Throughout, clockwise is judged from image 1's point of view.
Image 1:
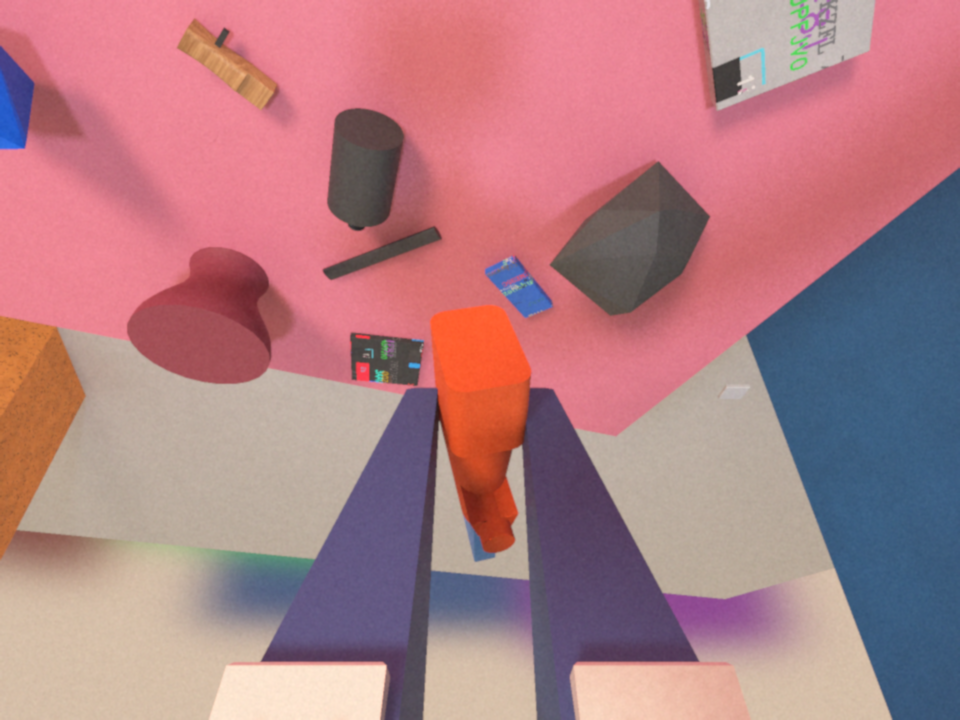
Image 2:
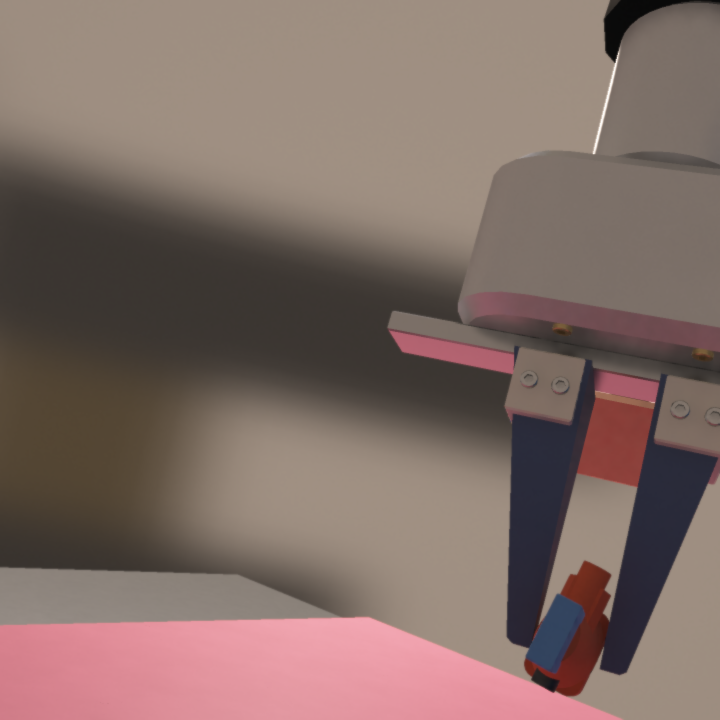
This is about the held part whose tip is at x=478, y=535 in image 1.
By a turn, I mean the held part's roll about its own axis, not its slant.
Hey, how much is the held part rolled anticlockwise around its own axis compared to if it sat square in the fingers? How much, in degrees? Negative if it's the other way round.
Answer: +13

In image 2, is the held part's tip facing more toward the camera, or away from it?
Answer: toward

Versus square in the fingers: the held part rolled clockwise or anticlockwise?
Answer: anticlockwise

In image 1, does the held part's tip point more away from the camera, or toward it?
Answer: away
